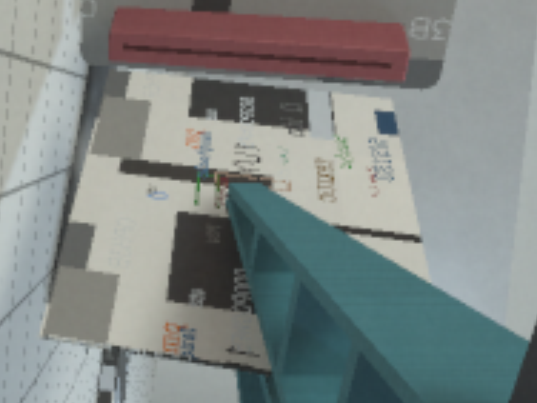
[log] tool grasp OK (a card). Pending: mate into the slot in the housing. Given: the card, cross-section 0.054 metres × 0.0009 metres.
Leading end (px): (246, 85)
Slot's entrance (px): (253, 56)
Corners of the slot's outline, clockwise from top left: (127, 44), (386, 62), (385, 68), (127, 50)
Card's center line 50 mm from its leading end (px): (243, 222)
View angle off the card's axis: 26.0°
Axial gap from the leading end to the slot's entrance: 15.0 mm
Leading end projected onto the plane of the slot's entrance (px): (247, 53)
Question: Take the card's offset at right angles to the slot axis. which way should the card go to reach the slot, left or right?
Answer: right
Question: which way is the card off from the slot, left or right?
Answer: left
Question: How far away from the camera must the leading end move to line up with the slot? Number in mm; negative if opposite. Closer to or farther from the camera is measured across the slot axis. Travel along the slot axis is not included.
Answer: 0.6
